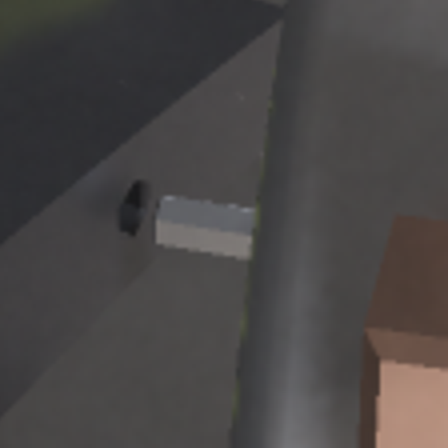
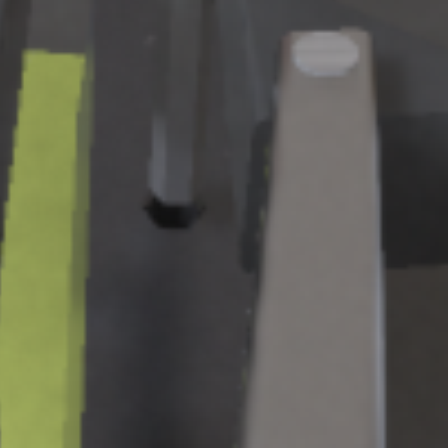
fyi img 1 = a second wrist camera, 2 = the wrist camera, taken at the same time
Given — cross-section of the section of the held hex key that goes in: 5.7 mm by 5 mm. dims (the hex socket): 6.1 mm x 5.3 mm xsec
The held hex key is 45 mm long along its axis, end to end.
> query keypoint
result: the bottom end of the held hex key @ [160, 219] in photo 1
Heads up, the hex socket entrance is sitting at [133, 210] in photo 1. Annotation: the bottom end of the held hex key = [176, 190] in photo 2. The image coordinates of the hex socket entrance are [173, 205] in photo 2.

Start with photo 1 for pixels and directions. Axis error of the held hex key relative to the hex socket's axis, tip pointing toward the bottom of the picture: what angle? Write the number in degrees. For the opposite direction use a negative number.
11
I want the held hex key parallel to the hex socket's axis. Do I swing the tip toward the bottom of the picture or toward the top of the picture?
Up
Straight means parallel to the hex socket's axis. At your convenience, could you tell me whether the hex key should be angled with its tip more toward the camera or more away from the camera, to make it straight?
Away
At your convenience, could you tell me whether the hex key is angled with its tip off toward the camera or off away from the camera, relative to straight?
Toward
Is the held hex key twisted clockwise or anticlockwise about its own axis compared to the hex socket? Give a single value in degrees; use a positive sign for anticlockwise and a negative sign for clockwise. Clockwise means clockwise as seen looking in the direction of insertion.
-1
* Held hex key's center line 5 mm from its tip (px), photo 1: [205, 226]
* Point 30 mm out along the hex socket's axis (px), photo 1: [394, 307]
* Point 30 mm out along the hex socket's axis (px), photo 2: [213, 41]
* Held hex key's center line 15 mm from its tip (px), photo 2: [181, 90]
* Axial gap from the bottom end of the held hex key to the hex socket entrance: 3 mm
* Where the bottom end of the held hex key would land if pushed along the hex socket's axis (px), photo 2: [172, 205]
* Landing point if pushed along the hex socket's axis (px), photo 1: [133, 208]
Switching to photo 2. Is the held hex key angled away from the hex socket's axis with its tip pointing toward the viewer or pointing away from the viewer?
Toward
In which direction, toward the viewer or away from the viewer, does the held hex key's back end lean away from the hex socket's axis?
Away
